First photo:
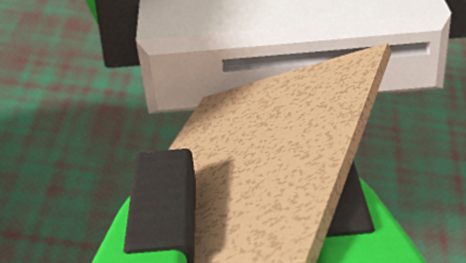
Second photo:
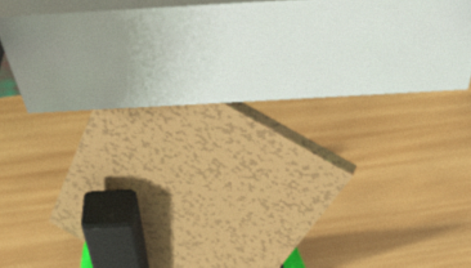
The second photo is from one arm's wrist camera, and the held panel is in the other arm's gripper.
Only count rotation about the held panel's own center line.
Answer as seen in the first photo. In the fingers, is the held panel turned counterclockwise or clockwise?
counterclockwise
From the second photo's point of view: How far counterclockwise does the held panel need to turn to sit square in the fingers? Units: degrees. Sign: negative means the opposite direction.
24
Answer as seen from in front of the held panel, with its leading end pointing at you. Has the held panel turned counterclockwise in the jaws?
no
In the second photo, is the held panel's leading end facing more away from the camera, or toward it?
toward
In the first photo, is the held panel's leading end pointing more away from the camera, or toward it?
away
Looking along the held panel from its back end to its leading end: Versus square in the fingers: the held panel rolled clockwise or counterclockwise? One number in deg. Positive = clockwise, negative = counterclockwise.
-24
